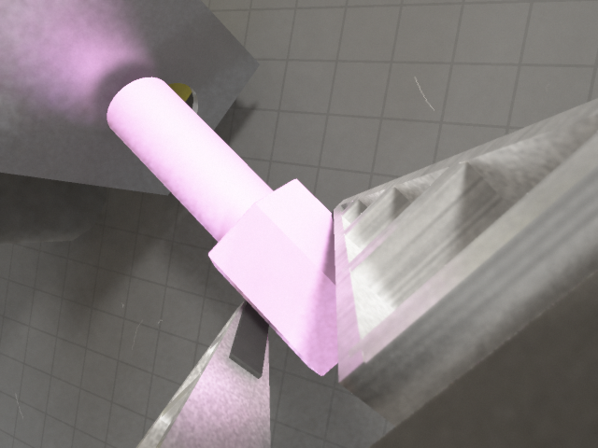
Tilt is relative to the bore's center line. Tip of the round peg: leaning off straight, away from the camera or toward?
Toward

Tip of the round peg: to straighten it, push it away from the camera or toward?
Away

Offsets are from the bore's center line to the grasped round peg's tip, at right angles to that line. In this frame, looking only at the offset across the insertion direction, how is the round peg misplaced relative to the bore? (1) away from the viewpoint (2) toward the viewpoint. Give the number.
2

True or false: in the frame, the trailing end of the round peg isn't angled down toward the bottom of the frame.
False

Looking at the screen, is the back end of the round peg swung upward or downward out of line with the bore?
downward

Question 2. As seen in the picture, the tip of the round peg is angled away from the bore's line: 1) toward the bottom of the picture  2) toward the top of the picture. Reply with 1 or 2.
2
